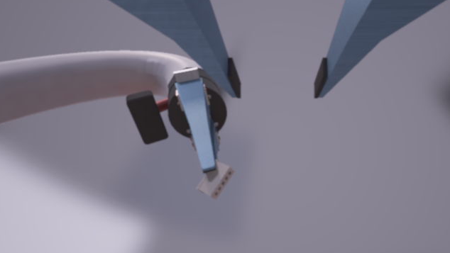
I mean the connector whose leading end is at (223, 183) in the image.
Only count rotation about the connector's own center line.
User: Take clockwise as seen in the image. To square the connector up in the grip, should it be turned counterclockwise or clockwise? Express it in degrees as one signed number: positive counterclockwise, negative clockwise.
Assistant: -29
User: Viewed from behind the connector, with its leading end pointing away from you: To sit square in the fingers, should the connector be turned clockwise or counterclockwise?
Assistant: counterclockwise
